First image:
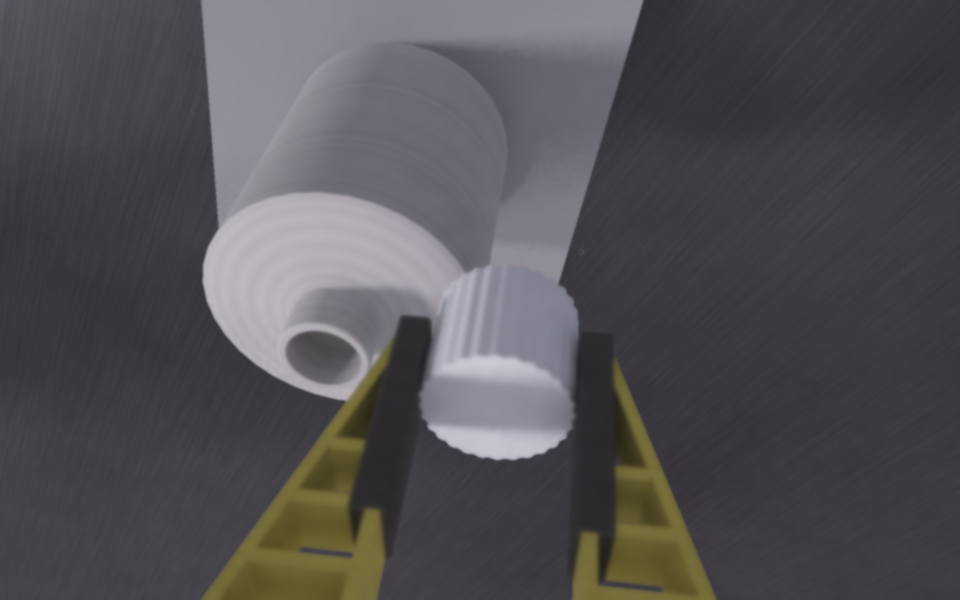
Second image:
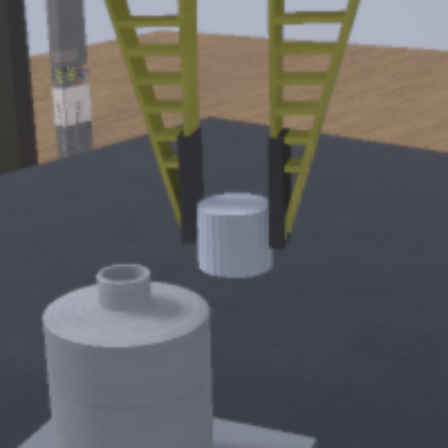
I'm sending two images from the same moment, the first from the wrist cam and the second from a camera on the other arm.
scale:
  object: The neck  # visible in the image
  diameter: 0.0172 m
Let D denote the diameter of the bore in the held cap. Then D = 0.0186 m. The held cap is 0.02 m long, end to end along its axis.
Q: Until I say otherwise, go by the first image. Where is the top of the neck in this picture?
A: (323, 358)
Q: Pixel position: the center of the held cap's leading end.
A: (508, 318)
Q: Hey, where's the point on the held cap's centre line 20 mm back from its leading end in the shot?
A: (496, 409)
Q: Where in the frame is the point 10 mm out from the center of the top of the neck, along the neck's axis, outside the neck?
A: (308, 399)
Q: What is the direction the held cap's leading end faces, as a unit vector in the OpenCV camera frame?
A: [0.11, -0.66, 0.74]
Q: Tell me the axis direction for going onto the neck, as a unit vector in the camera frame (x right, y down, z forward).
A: [0.11, -0.66, 0.74]
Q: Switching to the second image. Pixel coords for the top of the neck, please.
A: (123, 273)
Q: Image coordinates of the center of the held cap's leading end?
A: (235, 264)
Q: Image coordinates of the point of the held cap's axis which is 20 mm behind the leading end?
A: (234, 205)
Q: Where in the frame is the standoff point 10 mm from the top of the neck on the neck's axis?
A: (121, 243)
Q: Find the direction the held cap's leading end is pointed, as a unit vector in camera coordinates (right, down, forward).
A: [0.07, 0.94, 0.33]
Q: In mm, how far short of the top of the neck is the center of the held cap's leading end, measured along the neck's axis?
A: 0 mm
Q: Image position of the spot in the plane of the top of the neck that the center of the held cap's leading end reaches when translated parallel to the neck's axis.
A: (235, 265)
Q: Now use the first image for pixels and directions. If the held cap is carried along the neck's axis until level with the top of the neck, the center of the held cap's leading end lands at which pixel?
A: (508, 317)
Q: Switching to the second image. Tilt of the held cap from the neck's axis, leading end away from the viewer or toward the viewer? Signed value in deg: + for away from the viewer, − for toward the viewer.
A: 0
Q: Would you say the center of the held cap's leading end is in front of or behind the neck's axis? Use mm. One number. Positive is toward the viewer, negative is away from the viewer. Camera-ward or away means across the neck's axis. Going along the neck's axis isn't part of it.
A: -4
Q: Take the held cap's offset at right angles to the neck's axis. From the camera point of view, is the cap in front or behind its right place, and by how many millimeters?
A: Behind, 4 mm
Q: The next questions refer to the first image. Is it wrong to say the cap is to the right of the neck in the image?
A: No
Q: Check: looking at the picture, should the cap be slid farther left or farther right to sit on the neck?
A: Farther left
